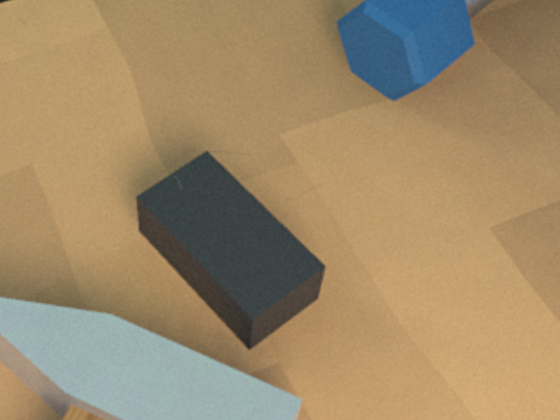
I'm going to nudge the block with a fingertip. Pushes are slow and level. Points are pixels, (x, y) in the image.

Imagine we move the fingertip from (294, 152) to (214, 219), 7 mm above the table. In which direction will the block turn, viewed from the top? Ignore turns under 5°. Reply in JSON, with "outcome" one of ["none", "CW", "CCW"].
{"outcome": "CCW"}
